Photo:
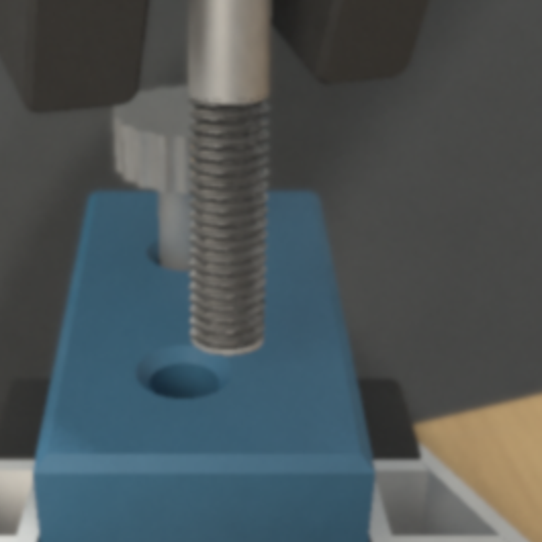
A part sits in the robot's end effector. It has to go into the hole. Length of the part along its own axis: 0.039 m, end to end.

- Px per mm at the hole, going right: 11.2
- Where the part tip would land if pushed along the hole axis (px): (226, 424)
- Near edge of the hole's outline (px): (183, 391)
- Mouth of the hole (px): (183, 371)
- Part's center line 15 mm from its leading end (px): (228, 154)
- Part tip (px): (227, 340)

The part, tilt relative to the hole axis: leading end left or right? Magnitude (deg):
0 degrees
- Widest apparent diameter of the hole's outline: 70 px
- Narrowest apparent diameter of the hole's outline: 39 px

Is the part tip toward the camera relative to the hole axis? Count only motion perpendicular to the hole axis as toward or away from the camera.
Yes

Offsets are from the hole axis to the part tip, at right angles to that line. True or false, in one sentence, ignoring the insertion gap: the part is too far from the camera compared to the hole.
False, it is not too far from the camera.
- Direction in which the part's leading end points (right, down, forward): [0.00, 0.90, 0.44]

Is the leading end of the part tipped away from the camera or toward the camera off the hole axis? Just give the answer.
Toward
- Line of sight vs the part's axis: 65 degrees
